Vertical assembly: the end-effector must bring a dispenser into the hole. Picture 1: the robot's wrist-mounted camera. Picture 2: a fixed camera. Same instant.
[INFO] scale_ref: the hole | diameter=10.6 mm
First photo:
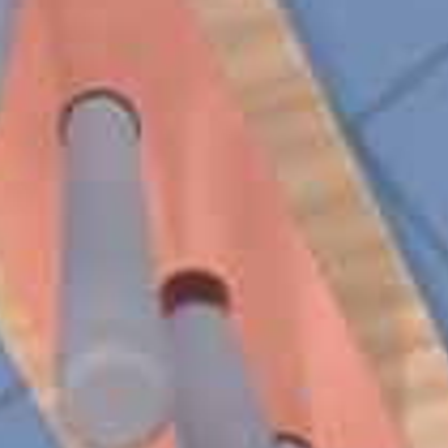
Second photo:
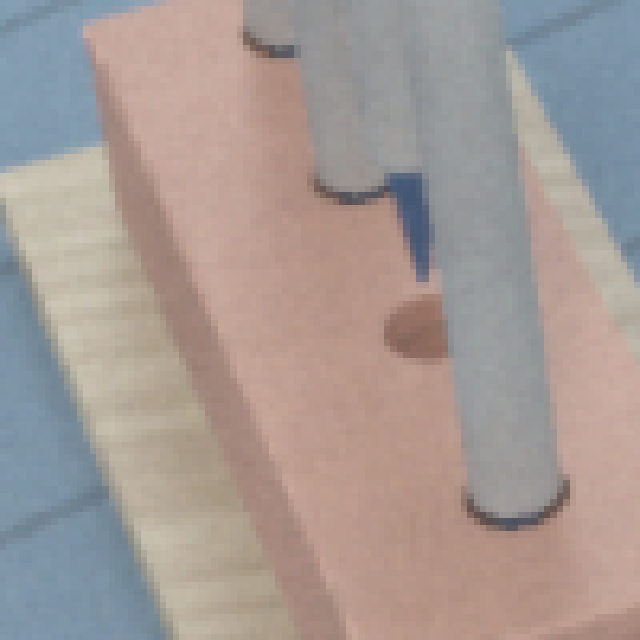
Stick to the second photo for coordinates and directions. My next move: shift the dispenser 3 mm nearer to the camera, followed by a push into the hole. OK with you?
No. Tilt the dispenser's rear end 5° nearer to the camera, pivoting on its tip. Then make that move, and slide it straight in.
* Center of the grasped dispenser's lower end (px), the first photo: [187, 300]
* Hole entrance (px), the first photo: [193, 305]
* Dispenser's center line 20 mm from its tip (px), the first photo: [200, 350]
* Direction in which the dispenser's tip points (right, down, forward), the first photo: [-0.02, -0.20, 0.98]
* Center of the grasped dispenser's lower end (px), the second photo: [423, 280]
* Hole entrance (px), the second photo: [435, 327]
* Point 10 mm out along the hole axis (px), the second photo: [424, 252]
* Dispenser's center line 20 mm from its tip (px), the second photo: [405, 117]
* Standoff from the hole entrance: 4 mm
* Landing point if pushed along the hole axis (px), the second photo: [428, 311]
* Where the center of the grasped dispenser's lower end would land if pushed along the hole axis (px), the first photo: [185, 288]
